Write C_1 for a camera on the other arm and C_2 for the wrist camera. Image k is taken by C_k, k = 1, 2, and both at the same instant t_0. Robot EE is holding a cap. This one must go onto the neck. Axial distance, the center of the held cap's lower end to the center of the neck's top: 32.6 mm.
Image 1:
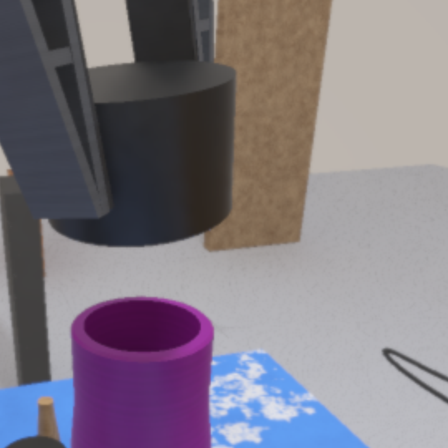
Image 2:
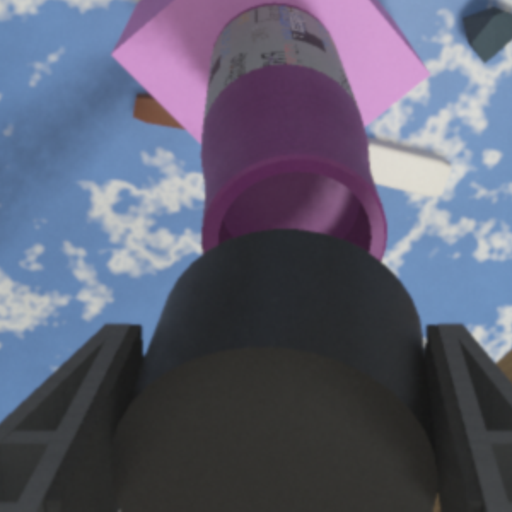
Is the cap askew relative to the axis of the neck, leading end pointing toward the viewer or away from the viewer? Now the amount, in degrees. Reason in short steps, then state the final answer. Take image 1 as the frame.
If it were straight, the cap would be seen about 75° from end-on
It's seen about 68° from end-on
Its rear end leans 75 - 68 = 7° toward the viewer, so its leading end points away from the viewer
=> 7 degrees away
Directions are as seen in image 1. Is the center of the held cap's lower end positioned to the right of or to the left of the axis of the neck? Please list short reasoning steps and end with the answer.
Leading end at (138, 207), neck at (141, 323)
Gap along the axis ≈ 32.6 mm
Pushed straight on, it lands at (137, 327)
Its miss has a component of 4.0 px to the left
Scale that way ≈ 3.71 px/mm
Offset = 4.0 / 3.71 = 1.1 mm
=> left
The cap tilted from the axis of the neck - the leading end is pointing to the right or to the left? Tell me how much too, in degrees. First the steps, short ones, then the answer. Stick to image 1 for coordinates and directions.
Leading end at (138, 207)
20 mm back along its center line: (133, 123)
If it were straight, that would be at (139, 121)
The difference has a component of 5.4 px to the left
At about 4.44 px/mm, that's 5.4 / 4.44 = 1.2 mm
Its rear end leans asin(1.2 / 20) = 3° that way, so its leading end points to the right
=> 3 degrees right
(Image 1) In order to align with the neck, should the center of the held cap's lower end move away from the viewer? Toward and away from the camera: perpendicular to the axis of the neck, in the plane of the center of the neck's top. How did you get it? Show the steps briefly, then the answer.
Image 1: leading end at (138, 207), neck at (141, 323)
Image 2: leading end at (291, 342), neck at (295, 241)
Let g be the gap along the axis, d the offset away from image 1's camera, and s the offset to the right in image 1
s ≈ -1.1 mm
In image 1 it looks 28.1 mm out along the axis: 0.9 g + 0.44 d = 28.1
In image 2 it looks -2.7 mm across the axis (right is positive): 0.91 d + 0.41 s = -2.7
Solving: g = 32.4 mm, d = -2.5 mm
=> yes
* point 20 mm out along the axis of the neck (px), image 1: (142, 253)
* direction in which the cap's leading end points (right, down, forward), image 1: [0.09, 0.84, 0.53]
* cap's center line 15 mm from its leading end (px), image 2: (282, 406)
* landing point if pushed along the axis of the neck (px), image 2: (282, 243)
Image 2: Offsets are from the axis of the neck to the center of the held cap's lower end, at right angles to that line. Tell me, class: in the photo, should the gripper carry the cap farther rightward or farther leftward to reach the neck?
It should carry it farther rightward.
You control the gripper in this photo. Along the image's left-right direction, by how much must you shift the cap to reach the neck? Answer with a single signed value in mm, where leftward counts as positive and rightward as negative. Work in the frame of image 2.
-2.7 mm
